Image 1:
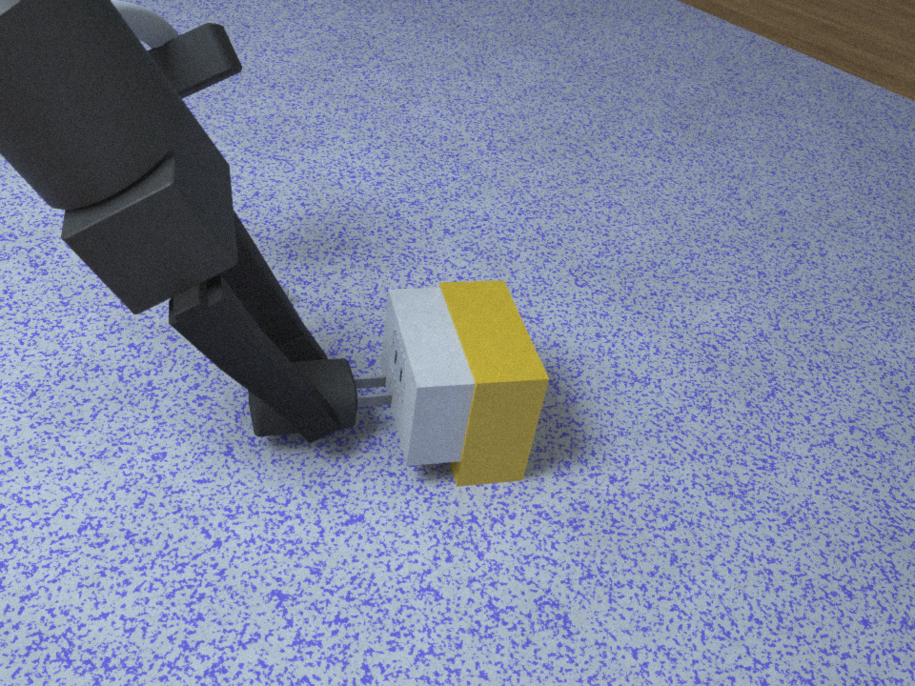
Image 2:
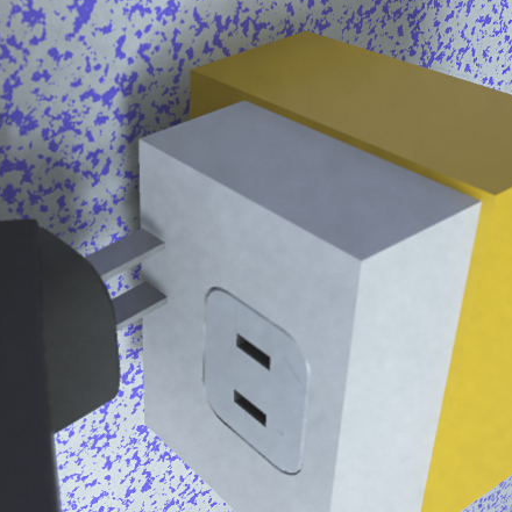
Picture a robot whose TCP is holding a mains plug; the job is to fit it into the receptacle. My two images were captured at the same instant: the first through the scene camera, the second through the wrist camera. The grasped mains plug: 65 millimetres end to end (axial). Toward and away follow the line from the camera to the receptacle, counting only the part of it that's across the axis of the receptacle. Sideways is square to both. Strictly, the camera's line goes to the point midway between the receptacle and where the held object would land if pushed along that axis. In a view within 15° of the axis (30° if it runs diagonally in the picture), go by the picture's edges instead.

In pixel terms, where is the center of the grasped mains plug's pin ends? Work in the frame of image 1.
(388, 389)

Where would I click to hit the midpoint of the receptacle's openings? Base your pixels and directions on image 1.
(398, 366)

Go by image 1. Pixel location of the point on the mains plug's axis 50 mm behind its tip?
(285, 398)

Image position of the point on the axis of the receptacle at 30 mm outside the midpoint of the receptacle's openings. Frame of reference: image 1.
(333, 369)

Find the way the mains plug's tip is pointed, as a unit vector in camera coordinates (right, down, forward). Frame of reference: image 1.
[0.94, -0.06, 0.32]

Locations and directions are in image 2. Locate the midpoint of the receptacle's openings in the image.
(251, 380)

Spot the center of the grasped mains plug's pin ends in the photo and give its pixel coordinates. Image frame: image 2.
(156, 264)

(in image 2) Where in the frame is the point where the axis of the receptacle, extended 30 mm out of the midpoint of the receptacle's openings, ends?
(108, 457)

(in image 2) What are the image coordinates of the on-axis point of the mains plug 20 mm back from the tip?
(70, 311)

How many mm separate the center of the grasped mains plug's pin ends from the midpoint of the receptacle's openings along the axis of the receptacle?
1 mm

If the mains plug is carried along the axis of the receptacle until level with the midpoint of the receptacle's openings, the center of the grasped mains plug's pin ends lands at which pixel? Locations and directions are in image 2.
(159, 263)

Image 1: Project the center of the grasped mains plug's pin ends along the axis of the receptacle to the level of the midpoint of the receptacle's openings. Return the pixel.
(389, 389)

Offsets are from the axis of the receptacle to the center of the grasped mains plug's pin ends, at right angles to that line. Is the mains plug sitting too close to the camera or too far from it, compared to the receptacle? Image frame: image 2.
Too far

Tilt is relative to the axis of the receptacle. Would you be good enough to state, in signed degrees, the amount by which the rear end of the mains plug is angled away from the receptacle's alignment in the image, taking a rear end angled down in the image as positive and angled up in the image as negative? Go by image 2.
+4°

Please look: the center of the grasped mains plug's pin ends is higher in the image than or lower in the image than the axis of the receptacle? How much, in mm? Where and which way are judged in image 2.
Higher, 25 mm
